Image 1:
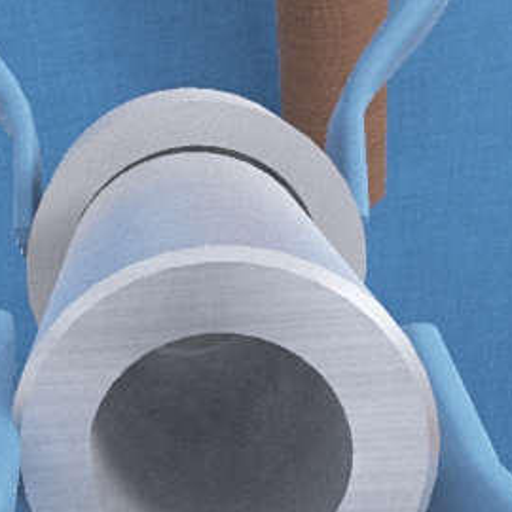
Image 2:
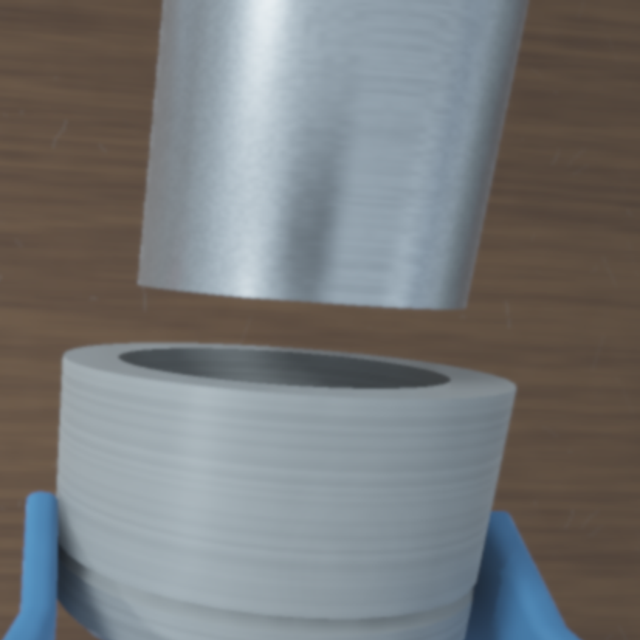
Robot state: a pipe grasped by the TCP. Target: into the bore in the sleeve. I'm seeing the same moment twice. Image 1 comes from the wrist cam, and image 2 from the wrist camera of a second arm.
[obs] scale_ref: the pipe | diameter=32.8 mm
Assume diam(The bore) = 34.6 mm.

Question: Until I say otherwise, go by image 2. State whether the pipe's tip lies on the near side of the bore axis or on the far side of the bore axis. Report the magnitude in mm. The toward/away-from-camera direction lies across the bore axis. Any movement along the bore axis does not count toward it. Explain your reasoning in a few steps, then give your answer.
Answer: Image 2: tip at [295, 294], bore at [278, 365]
Image 1: tip at [190, 277], bore at [192, 270]
Let g be the gap along the axis, d the offset away from image 2's camera, and s the offset to the right in image 2
s ≈ 0.9 mm
In image 2 it looks 7.2 mm out along the axis: 1.0 g + 0.1 d = 7.2
In image 1 it looks 0.8 mm out along the axis: 0.23 g + 0.86 d - 0.46 s = 0.8
Solving: g = 7.3 mm, d = -0.5 mm
Answer: 0.5 mm to the near side
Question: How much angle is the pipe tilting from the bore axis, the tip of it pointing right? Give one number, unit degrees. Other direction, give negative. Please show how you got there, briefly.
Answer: Tip at [295, 294]
20 mm back along its center line: [326, 81]
If it were straight, that would be at [322, 81]
The difference has a component of 4.3 px right
At about 10.67 px/mm, that's 4.3 / 10.67 = 0.4 mm
Its rear end leans asin(0.4 / 20) = 1° that way, so its tip points left
Answer: -1
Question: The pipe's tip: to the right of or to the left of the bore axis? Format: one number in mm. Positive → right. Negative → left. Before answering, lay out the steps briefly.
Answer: Tip at [295, 294], bore at [278, 365]
Gap along the axis ≈ 7.3 mm
Pushed straight in, it lands at [286, 366]
Its miss has a component of 8.5 px right
Scale that way ≈ 9.58 px/mm
Offset = 8.5 / 9.58 = 0.9 mm
Answer: 0.9
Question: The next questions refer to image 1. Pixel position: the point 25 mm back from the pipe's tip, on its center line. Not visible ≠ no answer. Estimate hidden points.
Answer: [197, 327]
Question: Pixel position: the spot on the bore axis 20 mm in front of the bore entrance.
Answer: [201, 307]
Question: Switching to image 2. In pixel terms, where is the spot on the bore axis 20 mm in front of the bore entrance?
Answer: [302, 163]
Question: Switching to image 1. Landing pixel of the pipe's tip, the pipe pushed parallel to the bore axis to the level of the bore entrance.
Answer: [187, 265]
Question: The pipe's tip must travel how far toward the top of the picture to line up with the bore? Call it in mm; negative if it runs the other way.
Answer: -0.8
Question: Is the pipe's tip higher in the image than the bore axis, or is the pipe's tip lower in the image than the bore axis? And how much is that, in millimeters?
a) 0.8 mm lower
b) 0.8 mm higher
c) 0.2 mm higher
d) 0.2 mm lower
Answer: b
